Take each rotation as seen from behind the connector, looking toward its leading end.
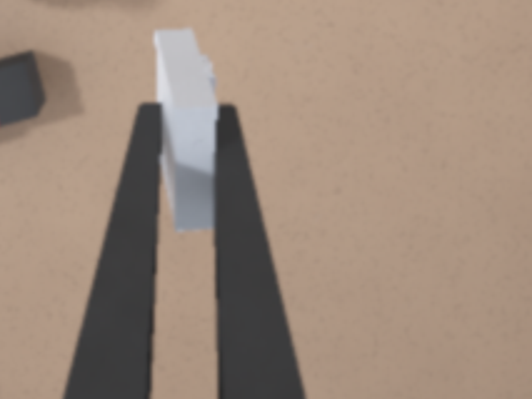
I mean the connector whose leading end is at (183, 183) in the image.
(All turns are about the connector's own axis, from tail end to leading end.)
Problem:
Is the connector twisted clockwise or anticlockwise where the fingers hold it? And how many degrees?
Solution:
8° anticlockwise
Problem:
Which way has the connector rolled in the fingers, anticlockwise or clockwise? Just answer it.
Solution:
Anticlockwise
